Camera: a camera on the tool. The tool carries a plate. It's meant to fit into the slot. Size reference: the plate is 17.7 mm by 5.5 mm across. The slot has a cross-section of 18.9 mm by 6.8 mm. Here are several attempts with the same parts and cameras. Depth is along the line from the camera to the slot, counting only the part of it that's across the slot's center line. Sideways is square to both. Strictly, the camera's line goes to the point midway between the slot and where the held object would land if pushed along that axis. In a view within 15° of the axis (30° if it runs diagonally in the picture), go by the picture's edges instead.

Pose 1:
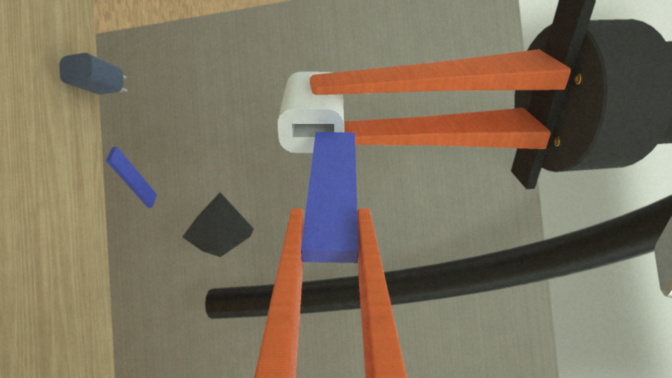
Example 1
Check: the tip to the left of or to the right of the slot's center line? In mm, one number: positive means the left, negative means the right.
-10.1
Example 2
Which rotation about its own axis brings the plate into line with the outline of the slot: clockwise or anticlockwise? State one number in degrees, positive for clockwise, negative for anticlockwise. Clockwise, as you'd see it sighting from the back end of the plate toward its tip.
0
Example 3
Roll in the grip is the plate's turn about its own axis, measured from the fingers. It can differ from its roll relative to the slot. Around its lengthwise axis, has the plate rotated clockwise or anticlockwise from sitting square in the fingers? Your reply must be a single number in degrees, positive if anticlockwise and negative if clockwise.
0
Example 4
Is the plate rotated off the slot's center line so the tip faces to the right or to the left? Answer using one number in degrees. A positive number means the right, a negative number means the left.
+1
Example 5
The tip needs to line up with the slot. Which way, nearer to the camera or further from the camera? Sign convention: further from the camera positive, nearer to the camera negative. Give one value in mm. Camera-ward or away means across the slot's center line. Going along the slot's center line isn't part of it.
-2.6
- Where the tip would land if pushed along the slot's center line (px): (335, 136)

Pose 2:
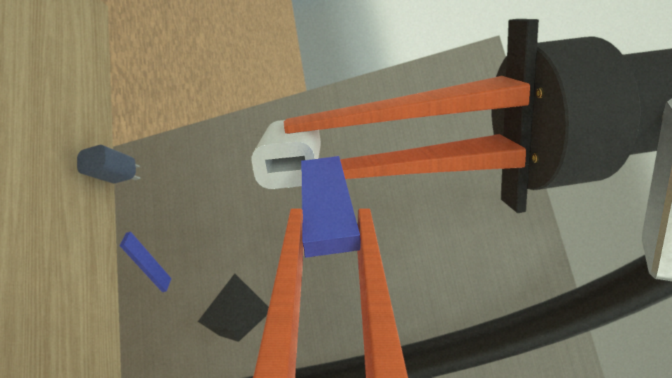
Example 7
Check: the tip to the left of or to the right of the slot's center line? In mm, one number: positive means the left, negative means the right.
-15.9
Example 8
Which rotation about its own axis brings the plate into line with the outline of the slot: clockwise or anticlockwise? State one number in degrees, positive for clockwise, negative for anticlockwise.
0
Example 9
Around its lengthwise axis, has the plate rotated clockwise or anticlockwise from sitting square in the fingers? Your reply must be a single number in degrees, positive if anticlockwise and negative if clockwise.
+6
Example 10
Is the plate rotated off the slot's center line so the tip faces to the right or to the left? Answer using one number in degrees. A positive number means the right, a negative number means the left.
-5
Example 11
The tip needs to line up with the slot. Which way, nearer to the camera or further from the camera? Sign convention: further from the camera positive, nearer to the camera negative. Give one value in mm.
+4.8
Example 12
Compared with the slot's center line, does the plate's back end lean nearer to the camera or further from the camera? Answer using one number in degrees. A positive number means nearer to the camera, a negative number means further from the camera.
+2
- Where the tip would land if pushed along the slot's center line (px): (321, 163)

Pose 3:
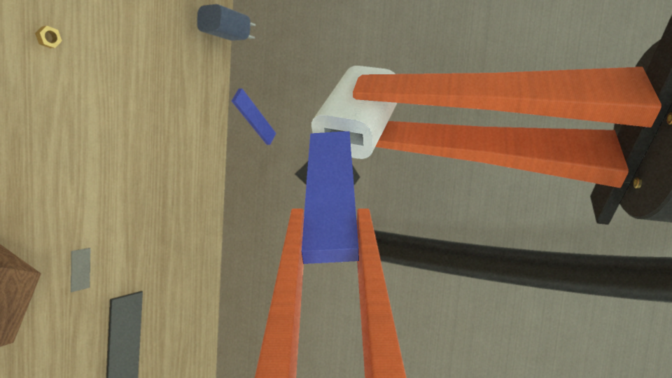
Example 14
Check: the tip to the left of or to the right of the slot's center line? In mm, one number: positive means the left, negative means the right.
+5.0
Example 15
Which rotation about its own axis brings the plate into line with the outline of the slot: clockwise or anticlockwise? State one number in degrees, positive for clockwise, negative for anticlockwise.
0
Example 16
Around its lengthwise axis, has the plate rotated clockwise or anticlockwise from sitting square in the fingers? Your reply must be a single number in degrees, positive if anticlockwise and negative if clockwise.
+4
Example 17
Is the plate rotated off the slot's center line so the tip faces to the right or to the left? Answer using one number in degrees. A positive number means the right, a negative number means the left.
-15
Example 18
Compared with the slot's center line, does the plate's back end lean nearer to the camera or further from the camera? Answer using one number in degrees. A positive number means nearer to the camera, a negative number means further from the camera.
+19
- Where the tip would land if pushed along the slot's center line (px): (333, 131)

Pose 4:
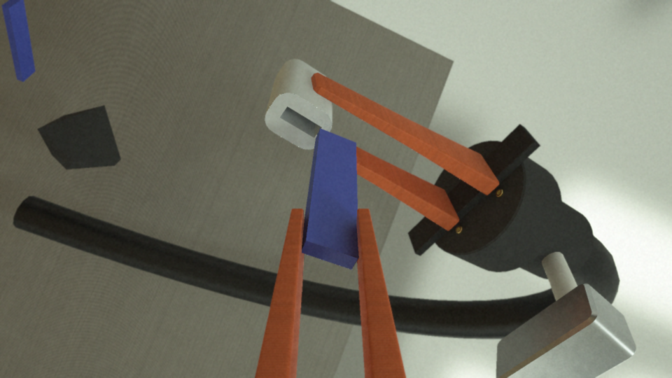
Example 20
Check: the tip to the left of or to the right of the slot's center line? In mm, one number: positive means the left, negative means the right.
-16.4
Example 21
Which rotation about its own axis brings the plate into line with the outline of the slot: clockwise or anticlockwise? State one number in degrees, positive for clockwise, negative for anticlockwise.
+11
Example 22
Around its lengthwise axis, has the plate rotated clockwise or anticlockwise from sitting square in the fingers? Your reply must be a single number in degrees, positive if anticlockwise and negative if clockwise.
-23
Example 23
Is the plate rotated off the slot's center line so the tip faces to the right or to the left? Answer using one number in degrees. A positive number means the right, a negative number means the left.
+2
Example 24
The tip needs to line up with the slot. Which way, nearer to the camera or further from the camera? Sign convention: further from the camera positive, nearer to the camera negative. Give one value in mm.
-3.7
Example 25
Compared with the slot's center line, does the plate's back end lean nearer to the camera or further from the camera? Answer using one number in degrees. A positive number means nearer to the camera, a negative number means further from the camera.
+1
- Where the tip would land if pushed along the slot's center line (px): (335, 131)

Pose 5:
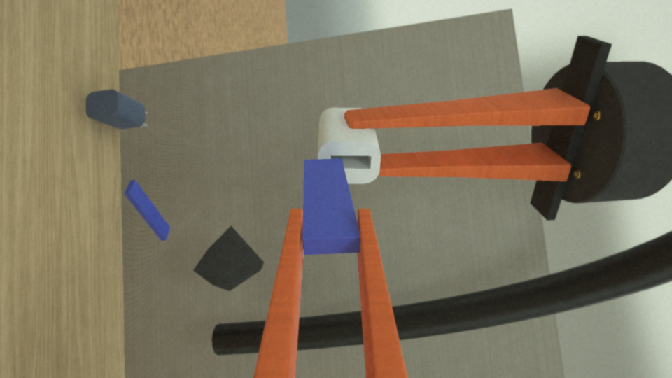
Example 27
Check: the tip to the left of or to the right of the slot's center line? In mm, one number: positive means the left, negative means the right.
+13.2
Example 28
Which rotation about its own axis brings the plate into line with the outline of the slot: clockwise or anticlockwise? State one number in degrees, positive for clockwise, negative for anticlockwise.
+2
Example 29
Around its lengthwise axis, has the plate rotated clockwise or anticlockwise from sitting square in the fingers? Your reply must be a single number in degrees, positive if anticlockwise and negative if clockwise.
+1
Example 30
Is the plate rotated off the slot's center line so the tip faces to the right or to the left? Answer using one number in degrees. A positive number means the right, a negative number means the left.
-3
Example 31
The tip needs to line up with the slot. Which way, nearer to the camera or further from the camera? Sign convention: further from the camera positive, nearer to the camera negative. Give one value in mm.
+0.6
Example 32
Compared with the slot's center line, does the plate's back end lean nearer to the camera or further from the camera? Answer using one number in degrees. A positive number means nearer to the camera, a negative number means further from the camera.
+8
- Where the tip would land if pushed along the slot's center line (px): (323, 161)

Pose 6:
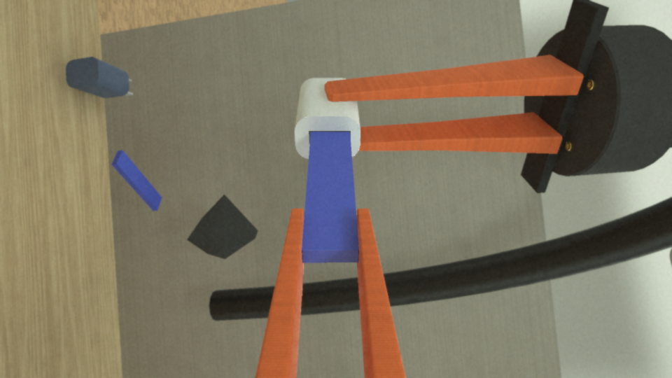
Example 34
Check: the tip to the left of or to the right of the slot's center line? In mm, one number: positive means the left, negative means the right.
-0.3
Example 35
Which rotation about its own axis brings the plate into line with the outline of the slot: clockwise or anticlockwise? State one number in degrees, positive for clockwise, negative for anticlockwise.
0
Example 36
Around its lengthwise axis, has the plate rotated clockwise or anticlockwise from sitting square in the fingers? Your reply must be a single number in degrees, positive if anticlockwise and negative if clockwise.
0
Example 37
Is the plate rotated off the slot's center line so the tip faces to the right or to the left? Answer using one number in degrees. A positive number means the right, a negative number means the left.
0
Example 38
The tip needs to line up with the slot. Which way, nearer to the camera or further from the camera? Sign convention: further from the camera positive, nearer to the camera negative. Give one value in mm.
+0.3
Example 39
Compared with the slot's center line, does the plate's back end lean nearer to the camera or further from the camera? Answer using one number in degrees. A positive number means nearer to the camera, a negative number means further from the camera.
0
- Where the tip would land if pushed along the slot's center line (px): (330, 136)

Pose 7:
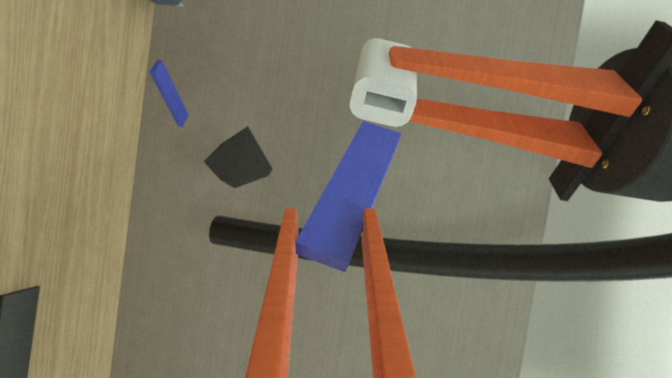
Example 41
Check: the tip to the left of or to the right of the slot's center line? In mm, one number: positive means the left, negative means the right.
+0.4
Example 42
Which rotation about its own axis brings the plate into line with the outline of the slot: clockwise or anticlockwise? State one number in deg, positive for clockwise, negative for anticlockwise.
+2
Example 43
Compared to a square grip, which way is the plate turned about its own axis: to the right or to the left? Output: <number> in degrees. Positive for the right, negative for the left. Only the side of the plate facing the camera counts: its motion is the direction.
+9
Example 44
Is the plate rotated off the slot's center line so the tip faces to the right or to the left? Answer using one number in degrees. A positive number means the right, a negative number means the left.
+11
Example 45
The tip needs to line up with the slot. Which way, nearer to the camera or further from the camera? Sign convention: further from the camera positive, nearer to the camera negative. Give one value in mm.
-4.9
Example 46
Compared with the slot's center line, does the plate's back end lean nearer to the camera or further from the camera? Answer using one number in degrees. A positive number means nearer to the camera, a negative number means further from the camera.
+1
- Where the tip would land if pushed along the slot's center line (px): (383, 111)

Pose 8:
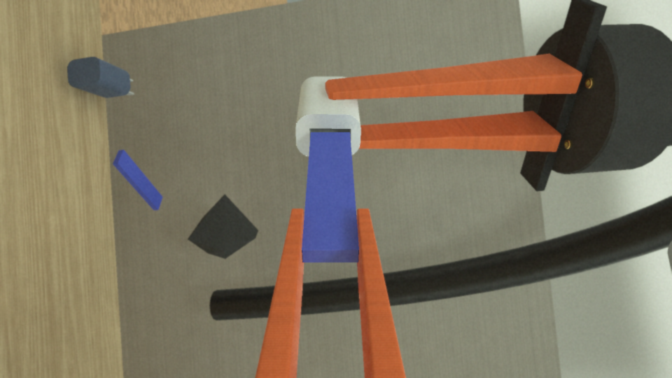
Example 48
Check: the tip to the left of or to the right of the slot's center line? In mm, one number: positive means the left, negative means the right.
0.0
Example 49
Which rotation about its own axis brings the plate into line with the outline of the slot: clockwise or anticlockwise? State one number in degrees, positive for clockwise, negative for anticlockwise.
0
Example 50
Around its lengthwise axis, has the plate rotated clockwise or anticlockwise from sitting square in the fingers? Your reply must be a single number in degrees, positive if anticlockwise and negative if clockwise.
0
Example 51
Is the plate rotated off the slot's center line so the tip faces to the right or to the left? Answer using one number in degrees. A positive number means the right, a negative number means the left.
0
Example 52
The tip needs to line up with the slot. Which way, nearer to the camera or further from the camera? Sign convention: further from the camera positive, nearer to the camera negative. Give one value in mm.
0.0
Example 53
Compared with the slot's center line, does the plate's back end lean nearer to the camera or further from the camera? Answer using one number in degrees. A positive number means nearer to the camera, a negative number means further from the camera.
0
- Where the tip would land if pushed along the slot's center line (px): (330, 135)
